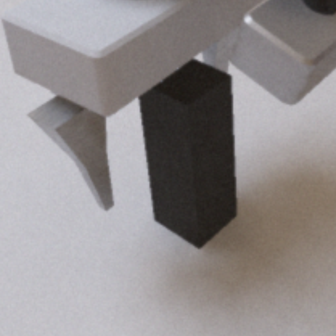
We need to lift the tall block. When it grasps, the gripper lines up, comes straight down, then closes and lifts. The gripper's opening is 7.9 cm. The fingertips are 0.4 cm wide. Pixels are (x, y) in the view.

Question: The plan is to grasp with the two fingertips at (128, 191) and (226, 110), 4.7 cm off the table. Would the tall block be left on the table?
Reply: No
